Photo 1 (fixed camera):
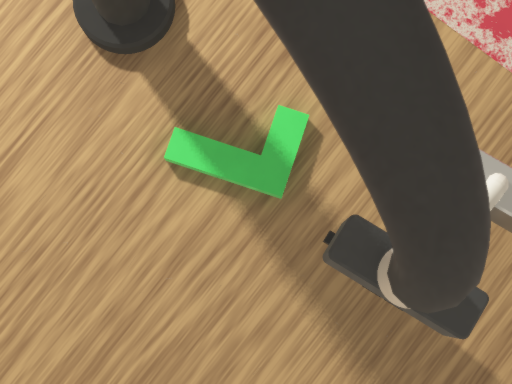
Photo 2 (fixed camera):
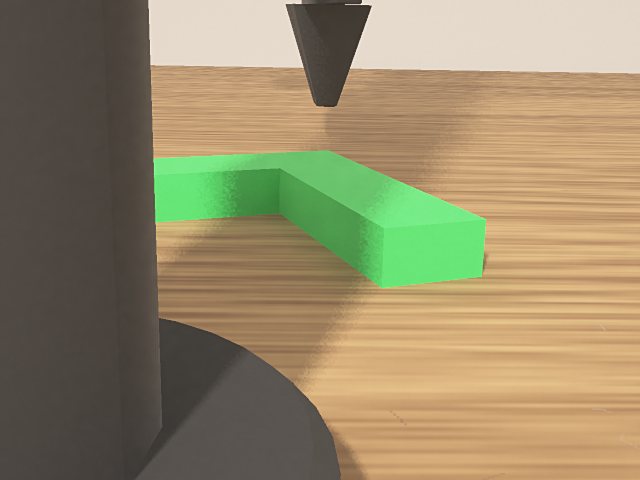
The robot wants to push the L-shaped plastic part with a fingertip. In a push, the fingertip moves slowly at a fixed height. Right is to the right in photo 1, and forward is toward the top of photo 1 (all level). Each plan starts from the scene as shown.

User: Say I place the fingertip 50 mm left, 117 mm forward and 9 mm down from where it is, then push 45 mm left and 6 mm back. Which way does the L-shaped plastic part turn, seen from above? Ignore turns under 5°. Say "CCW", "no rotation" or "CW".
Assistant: no rotation

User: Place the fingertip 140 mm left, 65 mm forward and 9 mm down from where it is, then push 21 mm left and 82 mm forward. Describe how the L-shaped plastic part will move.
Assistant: It slides, and turns clockwise by about 40° (seen from above).

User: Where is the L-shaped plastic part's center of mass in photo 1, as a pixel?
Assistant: [245, 155]

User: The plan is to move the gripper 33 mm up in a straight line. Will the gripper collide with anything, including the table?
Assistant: No

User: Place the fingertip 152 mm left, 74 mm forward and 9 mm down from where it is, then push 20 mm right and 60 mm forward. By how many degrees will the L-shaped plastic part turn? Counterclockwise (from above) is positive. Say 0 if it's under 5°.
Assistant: -39

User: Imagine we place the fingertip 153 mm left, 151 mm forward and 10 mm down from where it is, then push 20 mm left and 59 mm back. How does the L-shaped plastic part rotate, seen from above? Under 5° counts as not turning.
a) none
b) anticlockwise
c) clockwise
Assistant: b
